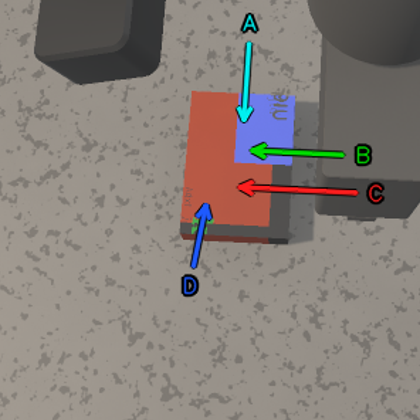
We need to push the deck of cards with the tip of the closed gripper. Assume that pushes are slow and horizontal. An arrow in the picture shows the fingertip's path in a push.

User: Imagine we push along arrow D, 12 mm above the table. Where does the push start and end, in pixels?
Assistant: From (193, 266) to (205, 205)

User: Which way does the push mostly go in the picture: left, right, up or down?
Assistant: up

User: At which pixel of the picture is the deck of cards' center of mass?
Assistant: (239, 167)

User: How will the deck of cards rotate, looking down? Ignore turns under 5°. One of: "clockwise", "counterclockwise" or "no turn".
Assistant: clockwise
